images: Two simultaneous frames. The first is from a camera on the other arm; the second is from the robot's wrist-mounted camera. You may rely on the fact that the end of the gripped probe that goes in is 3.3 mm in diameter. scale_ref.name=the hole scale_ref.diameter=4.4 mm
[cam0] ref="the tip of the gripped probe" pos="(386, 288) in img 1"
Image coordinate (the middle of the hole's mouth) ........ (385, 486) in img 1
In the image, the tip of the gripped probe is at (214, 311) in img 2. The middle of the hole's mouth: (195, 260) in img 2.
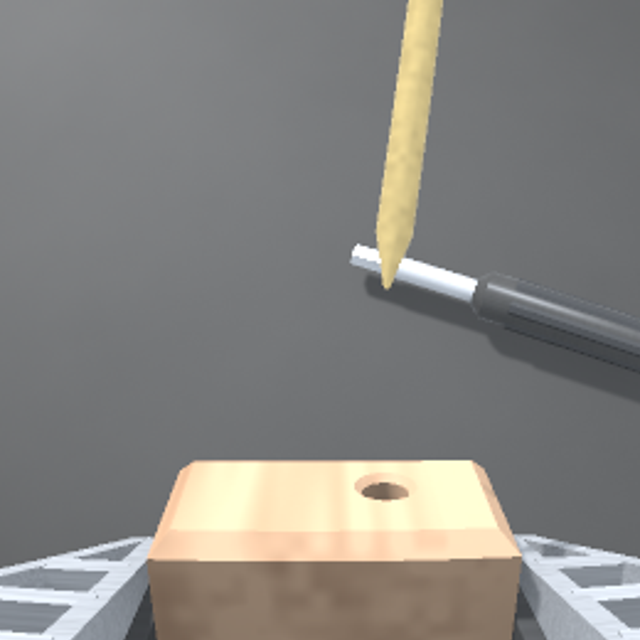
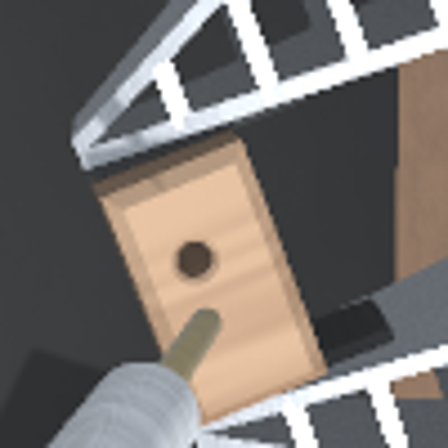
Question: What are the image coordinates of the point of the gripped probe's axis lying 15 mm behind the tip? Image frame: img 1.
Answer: (409, 126)
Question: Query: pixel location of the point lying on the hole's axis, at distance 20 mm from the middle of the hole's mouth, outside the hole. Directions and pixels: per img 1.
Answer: (390, 273)
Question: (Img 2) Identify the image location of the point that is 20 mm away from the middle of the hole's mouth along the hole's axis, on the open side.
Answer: (228, 308)
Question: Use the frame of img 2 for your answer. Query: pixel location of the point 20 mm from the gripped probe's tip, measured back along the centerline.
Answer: (177, 366)
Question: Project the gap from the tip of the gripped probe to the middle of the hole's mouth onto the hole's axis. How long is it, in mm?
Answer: 18.3 mm
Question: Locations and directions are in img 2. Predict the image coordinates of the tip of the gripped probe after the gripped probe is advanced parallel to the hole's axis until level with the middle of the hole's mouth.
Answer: (185, 266)
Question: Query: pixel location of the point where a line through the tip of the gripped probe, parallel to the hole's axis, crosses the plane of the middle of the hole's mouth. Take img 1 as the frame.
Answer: (382, 479)
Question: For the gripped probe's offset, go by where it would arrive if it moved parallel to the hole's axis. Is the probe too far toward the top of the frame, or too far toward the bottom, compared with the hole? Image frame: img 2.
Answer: Too far toward the bottom
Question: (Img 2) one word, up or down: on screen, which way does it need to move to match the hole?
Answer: up
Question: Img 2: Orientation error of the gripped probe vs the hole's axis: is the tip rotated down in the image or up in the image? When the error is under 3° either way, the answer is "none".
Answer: none
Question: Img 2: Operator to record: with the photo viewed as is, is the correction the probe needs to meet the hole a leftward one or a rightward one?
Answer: Rightward
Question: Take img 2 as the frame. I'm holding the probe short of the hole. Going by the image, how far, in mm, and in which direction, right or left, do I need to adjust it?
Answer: 1.2 mm, right
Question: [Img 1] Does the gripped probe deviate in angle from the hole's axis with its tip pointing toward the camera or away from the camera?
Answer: toward
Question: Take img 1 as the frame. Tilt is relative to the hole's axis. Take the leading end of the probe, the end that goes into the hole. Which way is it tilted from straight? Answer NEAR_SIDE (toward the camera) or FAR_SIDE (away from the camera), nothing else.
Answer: NEAR_SIDE
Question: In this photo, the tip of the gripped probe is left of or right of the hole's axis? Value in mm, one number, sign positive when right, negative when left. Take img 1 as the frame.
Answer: -0.3
